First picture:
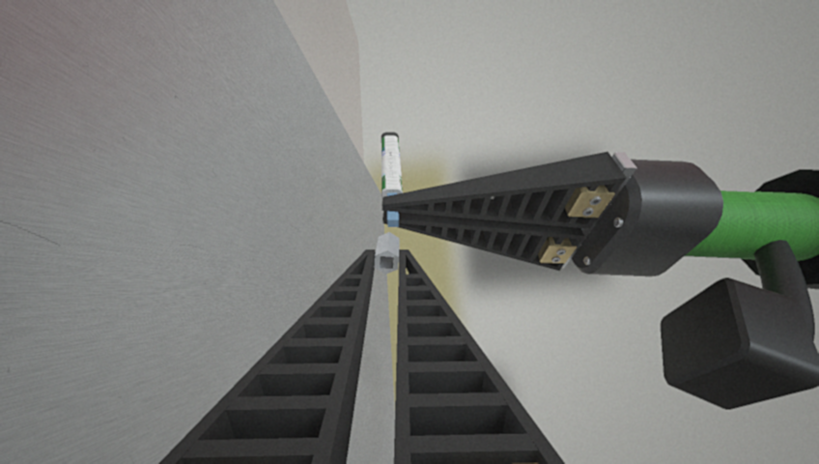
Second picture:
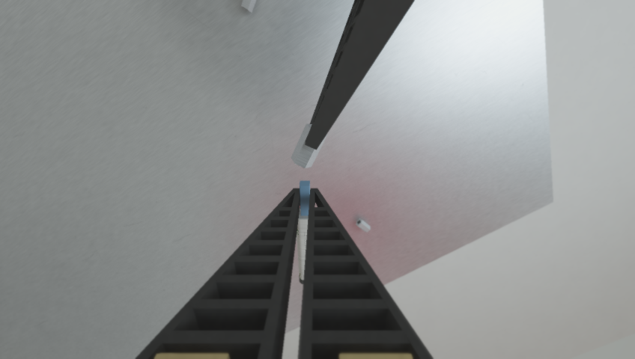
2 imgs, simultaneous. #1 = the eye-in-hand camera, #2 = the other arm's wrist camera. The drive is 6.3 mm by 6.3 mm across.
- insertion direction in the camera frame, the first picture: [-0.06, -0.75, 0.66]
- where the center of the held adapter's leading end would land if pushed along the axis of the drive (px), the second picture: x=301, y=180
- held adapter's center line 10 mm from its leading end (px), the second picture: x=307, y=148

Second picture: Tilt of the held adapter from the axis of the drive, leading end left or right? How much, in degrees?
25 degrees left

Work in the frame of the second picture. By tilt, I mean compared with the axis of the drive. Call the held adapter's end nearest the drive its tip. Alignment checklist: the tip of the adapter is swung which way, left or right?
left

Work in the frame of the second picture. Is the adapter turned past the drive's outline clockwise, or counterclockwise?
clockwise

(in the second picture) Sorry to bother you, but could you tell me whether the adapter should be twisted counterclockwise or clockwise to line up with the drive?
Counterclockwise
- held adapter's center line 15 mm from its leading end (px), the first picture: x=387, y=255
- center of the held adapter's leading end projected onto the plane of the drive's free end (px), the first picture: x=388, y=226
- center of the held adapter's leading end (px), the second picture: x=300, y=162
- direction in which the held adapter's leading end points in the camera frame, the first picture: [-0.02, -0.40, 0.92]
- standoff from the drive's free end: 12.8 mm

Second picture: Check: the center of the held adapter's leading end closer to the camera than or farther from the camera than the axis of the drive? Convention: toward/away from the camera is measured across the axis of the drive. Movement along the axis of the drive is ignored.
farther

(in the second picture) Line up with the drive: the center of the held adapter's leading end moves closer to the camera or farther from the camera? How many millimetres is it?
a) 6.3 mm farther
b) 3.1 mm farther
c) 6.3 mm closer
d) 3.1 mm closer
d
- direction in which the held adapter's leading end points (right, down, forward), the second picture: [-0.43, 0.80, 0.41]
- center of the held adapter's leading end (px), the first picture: x=388, y=242
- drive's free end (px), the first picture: x=393, y=223
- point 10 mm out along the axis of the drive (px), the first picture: x=393, y=236
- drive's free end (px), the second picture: x=304, y=183
